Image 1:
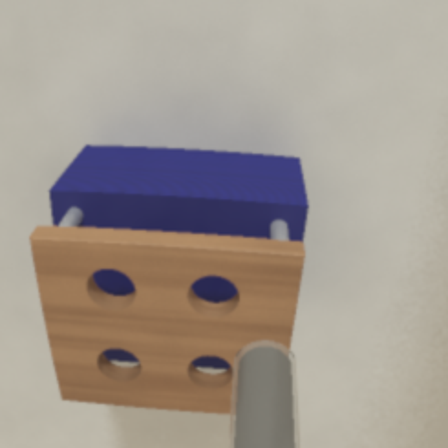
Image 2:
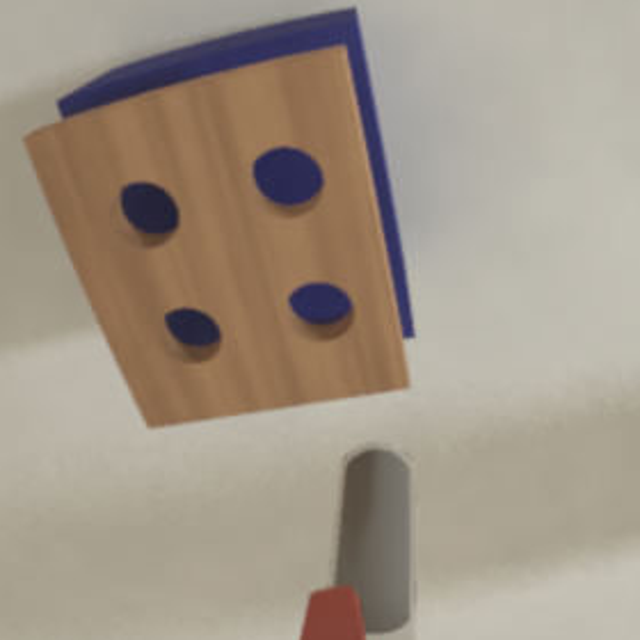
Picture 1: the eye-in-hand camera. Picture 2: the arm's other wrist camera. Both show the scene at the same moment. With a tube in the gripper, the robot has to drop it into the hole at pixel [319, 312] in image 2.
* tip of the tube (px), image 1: (265, 360)
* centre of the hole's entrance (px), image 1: (213, 297)
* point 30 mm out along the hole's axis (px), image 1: (204, 375)
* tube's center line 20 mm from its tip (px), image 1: (264, 437)
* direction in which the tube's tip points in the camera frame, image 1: [0.00, -0.64, 0.76]
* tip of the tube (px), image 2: (377, 467)
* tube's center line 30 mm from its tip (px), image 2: (371, 614)
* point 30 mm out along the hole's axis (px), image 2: (310, 405)
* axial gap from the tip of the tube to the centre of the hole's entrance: 33.3 mm
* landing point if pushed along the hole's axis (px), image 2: (373, 357)
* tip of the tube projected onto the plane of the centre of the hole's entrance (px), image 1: (264, 273)

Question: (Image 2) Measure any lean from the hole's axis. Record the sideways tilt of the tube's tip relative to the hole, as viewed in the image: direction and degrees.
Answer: Right, 3°

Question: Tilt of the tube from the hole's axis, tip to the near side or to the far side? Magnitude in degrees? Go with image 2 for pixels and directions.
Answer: 0°

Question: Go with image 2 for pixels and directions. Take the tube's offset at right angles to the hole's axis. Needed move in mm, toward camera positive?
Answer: 10.6 mm

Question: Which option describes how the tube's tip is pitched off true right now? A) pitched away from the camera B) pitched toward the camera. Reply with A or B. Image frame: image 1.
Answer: B
